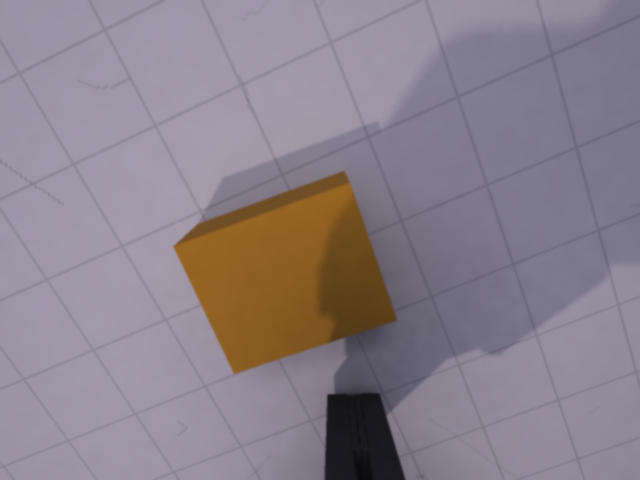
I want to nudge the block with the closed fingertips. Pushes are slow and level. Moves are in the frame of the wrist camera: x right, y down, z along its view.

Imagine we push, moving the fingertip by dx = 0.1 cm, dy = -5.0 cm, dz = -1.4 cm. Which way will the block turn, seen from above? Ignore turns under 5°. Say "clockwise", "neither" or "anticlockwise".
anticlockwise
